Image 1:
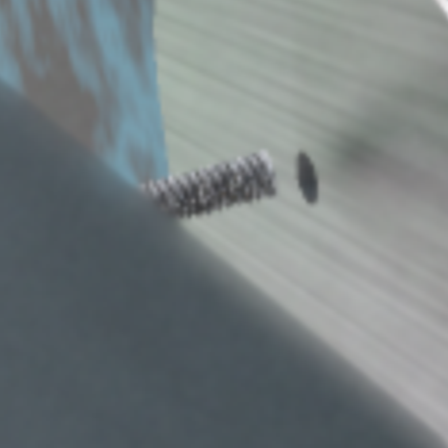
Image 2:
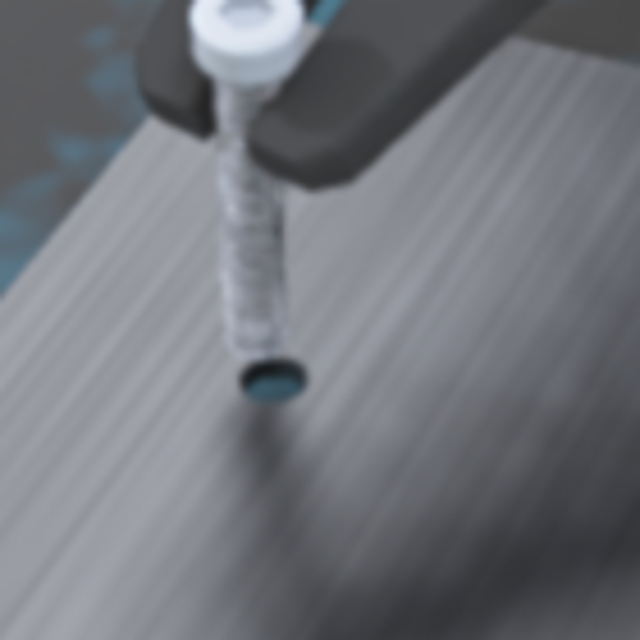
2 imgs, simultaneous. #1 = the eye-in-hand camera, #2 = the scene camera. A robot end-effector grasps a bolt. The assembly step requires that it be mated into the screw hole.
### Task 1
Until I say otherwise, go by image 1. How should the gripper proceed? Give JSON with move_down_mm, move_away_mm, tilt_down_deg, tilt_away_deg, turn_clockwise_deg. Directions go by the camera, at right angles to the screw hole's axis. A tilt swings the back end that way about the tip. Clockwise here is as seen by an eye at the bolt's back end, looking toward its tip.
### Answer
{"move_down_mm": 1.0, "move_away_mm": 0.4, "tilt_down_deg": -3, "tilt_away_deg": -9, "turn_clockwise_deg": 0}
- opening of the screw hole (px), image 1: (307, 178)
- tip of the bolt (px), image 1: (270, 173)
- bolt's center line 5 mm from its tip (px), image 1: (211, 189)
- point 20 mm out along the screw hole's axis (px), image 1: (71, 230)
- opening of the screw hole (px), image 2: (274, 379)
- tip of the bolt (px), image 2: (256, 336)
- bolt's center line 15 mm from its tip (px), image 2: (251, 168)
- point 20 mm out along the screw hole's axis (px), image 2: (260, 120)
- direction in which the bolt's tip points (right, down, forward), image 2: [0.01, 0.75, 0.66]
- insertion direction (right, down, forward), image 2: [0.04, 0.85, 0.53]
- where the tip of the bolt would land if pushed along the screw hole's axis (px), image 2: (258, 374)
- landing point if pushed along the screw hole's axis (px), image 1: (305, 165)

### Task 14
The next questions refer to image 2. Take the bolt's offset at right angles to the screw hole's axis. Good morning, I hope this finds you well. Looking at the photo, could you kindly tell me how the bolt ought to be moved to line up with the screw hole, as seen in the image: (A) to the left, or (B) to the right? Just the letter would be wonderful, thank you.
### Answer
B

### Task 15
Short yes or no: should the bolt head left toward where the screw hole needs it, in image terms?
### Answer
No
